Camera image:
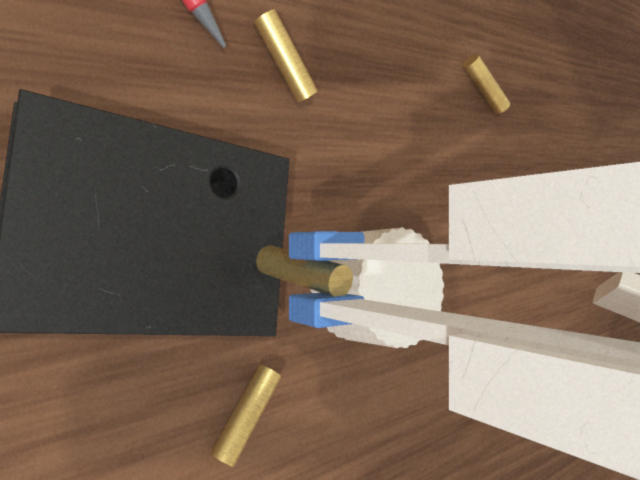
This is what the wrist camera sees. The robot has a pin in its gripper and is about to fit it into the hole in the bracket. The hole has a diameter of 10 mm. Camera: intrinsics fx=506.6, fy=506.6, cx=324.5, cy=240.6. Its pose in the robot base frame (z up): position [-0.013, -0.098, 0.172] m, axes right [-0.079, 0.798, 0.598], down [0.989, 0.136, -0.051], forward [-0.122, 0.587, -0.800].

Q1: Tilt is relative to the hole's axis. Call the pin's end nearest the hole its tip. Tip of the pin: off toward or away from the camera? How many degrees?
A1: Toward, 4°
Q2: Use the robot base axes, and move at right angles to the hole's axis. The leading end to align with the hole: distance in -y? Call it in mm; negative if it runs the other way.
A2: 13.9
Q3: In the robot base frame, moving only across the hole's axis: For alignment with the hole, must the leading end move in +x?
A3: no
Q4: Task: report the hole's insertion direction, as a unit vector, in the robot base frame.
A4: [0.00, 0.00, -1.00]
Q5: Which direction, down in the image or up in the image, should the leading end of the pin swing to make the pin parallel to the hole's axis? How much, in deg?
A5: down, 13°
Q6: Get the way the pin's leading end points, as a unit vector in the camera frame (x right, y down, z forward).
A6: [-0.67, -0.15, 0.72]
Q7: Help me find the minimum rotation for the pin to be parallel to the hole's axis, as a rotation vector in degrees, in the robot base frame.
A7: [8, -11, 0]
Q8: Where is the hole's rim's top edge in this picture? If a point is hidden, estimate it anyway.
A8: (222, 167)
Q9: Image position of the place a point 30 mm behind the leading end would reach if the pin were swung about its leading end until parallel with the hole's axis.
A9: (321, 257)
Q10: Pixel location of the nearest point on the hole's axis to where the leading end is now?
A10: (238, 178)
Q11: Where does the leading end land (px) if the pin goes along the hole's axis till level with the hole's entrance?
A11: (254, 260)
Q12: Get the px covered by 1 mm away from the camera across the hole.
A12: 2.7
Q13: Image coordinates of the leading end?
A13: (268, 259)
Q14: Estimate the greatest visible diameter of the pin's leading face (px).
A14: 29 px
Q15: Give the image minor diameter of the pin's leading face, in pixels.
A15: 23 px
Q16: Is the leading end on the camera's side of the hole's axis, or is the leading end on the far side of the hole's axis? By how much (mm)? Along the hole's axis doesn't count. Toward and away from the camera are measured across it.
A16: far side, 5.4 mm
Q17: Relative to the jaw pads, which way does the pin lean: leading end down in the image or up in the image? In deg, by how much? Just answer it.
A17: up, 9°
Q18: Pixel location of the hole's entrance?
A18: (225, 182)
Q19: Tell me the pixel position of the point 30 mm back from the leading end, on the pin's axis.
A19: (329, 278)
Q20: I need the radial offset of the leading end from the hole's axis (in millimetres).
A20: 28.6 mm
